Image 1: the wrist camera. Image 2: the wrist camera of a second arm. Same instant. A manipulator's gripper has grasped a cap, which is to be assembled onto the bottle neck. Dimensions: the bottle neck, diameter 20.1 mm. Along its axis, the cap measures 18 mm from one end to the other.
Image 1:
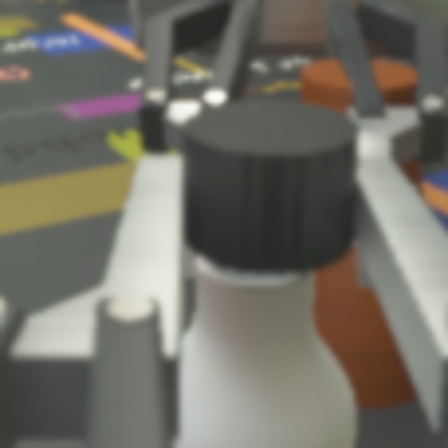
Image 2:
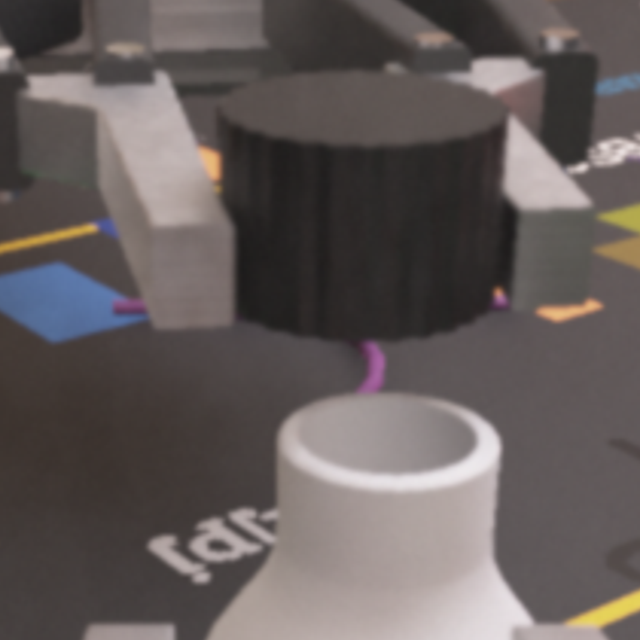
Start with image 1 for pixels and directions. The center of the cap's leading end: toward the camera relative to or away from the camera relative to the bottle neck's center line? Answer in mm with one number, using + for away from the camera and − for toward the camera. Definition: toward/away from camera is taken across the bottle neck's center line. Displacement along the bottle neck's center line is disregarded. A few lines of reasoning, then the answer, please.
Image 1: lower end at (267,235), bottle neck at (255,258)
Image 2: lower end at (356,290), bottle neck at (388,435)
Let g be the gap along the axis, d the offset away from image 1's camera, and s the offset to the right in image 1
s ≈ 2.0 mm
In image 1 it looks 3.5 mm out along the axis: 0.9 g + 0.44 d = 3.5
In image 2 it looks 13.6 mm out along the axis: 0.9 g - 0.42 d - 0.06 s = 13.6
Solving: g = 9.7 mm, d = -11.9 mm
Answer: -11.9
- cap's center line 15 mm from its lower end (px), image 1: (270,142)
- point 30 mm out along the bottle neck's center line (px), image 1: (258,86)
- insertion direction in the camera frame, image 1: [0.00, 0.96, 0.26]
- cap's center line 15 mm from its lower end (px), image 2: (361,135)
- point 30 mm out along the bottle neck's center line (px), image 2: (403,110)
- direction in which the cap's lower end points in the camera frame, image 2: [0.01, 0.89, 0.45]
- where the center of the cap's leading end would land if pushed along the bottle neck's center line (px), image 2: (352,384)
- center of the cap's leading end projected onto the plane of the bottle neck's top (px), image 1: (266,293)
